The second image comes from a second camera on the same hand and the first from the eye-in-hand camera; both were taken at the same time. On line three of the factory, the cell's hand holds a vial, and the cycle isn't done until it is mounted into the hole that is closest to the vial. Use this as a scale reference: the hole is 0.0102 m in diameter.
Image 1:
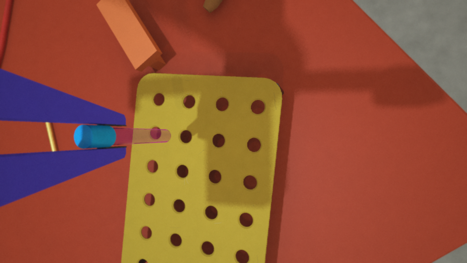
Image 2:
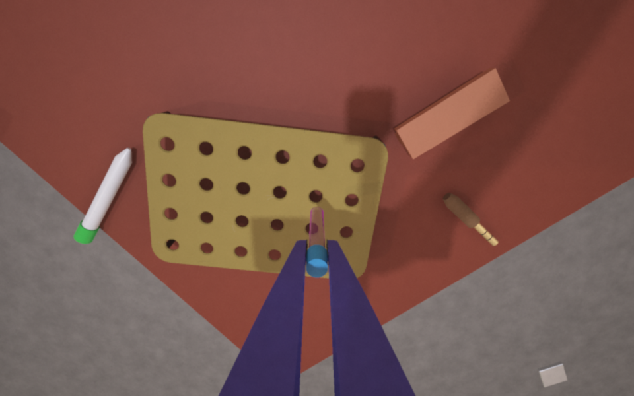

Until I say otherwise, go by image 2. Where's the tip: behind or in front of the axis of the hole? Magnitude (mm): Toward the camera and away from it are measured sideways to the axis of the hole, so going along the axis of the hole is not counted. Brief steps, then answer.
Image 2: tip at [316, 211], hole at [315, 196]
Image 1: tip at [165, 135], hole at [185, 136]
Let g be the gap along the axis, d the offset away from image 2's camera, and s the offset to the right in image 2
s ≈ 0.8 mm
In image 2 it looks 10.1 mm out along the axis: 0.36 g + 0.93 d = 10.1
In image 1 it looks 12.7 mm out along the axis: 0.46 g - 0.89 d - 0.01 s = 12.7
Solving: g = 27.8 mm, d = 0.1 mm
=> Behind, 0.1 mm
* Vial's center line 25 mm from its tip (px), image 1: [142, 136]
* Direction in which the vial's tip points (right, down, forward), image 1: [0.30, 0.01, 0.95]
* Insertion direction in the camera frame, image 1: [0.30, 0.01, 0.95]
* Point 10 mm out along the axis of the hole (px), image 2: [315, 201]
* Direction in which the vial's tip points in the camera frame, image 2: [0.00, -0.37, 0.93]
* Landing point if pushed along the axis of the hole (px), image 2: [316, 196]
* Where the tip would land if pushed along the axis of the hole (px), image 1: [185, 135]
